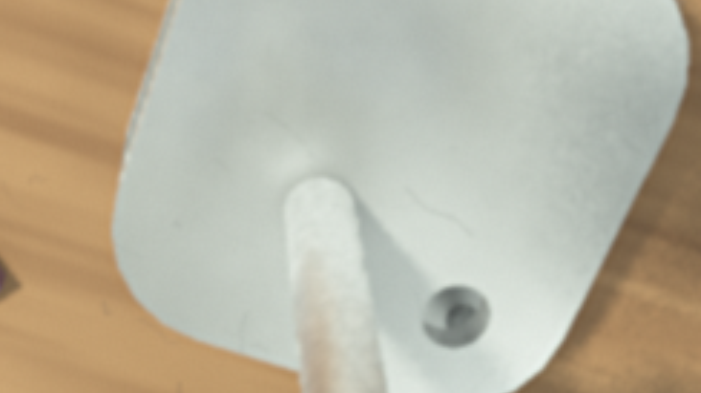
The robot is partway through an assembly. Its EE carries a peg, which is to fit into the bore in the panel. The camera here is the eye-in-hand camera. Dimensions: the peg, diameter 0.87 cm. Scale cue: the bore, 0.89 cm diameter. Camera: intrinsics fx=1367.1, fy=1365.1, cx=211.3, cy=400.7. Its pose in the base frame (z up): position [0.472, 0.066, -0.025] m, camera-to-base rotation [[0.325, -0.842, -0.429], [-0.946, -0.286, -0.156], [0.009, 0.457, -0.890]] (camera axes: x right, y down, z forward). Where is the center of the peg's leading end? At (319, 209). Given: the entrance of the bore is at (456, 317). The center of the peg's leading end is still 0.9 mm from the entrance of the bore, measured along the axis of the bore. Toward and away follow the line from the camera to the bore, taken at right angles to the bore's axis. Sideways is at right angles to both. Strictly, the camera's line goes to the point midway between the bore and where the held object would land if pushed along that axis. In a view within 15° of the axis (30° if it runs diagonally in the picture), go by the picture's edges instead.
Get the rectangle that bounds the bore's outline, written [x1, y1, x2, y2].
[421, 285, 490, 348]
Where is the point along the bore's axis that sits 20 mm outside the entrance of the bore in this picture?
(485, 386)
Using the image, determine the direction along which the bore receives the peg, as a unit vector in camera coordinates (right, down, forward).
[-0.01, -0.46, 0.89]
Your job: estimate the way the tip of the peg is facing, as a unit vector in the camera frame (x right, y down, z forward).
[-0.01, -0.61, 0.79]
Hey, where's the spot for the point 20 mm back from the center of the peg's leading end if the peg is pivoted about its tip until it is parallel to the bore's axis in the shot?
(333, 269)
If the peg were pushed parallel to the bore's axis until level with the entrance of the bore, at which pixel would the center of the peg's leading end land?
(318, 206)
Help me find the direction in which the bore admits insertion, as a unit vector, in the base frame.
[0.00, 0.00, -1.00]
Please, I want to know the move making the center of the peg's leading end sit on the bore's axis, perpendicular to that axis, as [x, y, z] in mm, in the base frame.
[-8.2, -22.2, 0.0]
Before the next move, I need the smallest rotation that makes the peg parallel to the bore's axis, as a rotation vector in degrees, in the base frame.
[-3, 10, 0]
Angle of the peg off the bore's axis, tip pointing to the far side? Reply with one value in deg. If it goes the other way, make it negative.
-10
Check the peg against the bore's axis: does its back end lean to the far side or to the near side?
far side
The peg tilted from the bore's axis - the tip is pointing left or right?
right
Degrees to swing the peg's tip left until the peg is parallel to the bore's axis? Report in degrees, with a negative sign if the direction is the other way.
+4
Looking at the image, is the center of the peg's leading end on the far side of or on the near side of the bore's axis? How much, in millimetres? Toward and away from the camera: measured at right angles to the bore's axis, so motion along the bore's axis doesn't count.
20.5 mm to the near side
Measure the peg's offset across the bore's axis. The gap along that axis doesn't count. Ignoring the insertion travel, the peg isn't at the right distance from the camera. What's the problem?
It's too close to the camera.
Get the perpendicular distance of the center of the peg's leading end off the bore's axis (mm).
23.7
